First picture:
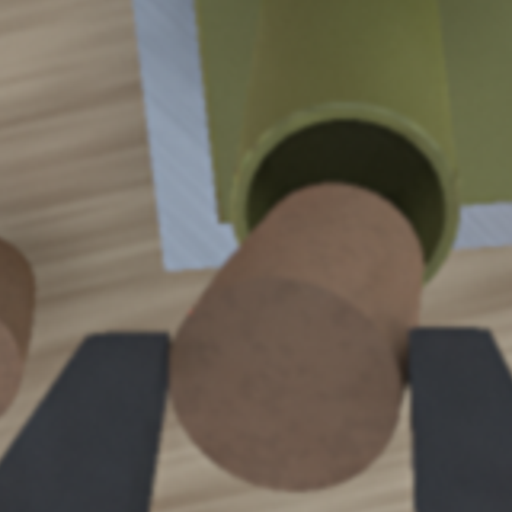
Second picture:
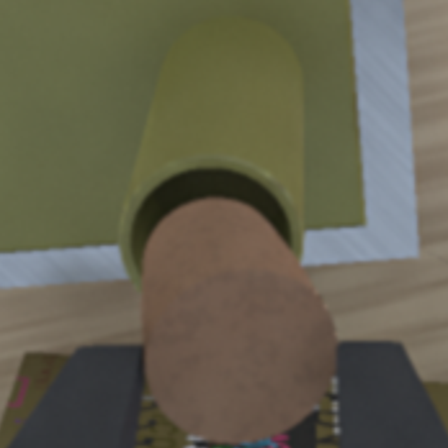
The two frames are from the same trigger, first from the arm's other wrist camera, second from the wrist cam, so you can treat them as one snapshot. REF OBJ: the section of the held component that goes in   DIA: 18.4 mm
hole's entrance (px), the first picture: (345, 212)
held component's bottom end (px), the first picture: (339, 263)
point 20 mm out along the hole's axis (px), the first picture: (344, 305)
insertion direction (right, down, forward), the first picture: [-0.02, -0.30, 0.95]
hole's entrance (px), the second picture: (211, 242)
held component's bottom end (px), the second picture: (212, 262)
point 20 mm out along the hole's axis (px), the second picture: (201, 316)
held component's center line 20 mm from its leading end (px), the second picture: (237, 341)
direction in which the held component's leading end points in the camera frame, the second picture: [-0.20, -0.30, 0.93]
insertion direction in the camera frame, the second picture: [-0.02, -0.30, 0.95]
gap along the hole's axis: 8.7 mm
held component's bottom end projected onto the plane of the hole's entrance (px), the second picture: (215, 232)
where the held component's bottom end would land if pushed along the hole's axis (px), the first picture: (340, 224)

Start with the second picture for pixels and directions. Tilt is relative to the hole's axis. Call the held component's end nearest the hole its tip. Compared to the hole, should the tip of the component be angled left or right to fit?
Right.

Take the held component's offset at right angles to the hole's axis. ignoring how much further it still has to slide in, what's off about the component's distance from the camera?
it's too close

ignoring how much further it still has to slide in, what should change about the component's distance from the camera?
make it farther

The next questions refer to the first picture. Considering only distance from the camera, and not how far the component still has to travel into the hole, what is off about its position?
It is too far from the camera

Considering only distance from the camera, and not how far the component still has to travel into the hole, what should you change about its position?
Move it closer to the camera
